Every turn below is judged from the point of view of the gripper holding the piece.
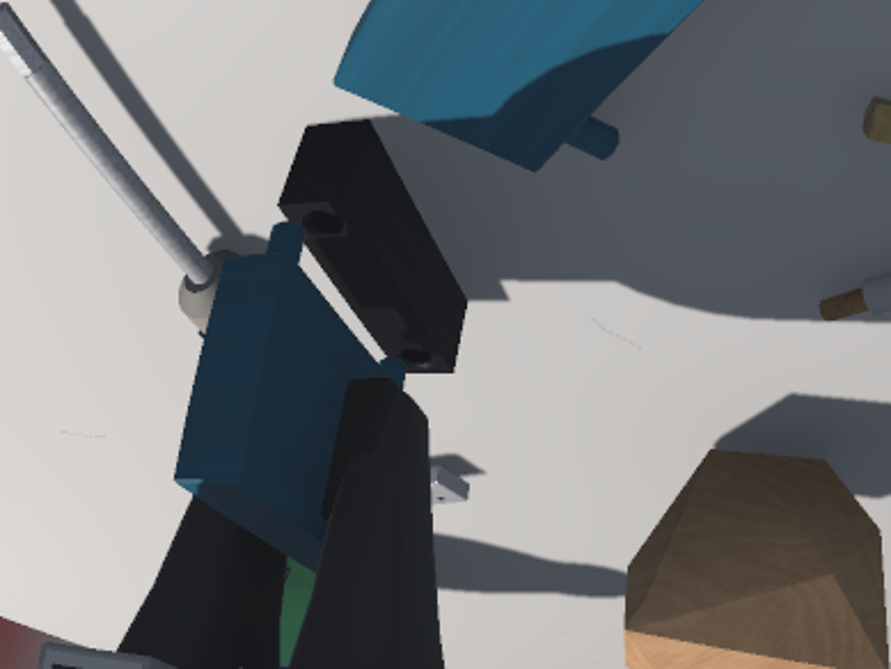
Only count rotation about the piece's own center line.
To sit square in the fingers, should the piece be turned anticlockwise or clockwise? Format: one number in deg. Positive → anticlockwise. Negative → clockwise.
0.0
